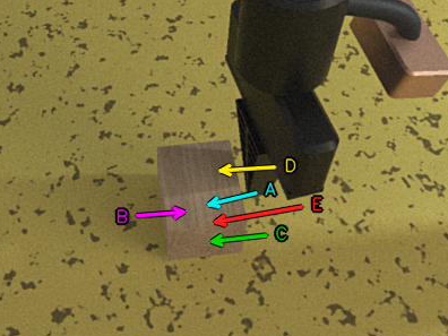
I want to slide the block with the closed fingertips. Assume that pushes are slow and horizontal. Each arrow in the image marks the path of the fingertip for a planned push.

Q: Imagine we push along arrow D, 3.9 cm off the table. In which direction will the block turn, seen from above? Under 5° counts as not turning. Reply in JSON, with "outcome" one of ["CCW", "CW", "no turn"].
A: {"outcome": "CCW"}
